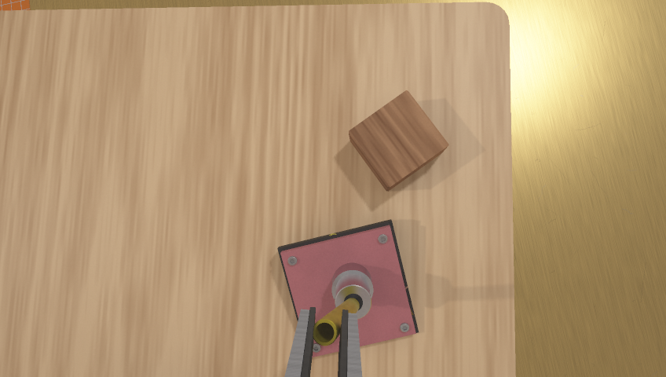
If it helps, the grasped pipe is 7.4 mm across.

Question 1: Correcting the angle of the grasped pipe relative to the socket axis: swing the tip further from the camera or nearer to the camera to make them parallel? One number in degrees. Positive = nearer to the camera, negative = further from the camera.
18
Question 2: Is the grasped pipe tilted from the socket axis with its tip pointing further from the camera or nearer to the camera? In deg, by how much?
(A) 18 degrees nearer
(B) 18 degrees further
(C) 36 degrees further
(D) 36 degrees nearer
B
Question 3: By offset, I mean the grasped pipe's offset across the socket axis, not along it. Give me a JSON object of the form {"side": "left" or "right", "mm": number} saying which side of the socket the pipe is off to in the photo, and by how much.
{"side": "left", "mm": 0.8}
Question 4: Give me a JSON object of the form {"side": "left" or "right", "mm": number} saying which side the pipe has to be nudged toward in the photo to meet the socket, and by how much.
{"side": "right", "mm": 0.8}
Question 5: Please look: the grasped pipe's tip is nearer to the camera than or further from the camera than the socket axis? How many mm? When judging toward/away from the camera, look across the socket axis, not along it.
0.9 mm further
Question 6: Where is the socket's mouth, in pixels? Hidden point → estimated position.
[353, 302]
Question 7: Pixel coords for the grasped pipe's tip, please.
[351, 305]
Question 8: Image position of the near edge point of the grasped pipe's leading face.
[351, 297]
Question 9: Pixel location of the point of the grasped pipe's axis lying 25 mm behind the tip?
[346, 310]
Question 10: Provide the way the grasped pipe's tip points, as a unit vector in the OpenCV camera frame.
[0.13, 0.18, 0.98]
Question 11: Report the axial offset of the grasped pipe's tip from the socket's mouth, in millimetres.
1.3
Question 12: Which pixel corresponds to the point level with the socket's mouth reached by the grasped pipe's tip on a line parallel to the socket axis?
[351, 304]
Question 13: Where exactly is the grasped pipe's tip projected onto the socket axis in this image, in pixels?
[353, 303]
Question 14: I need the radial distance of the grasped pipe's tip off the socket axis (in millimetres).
1.2
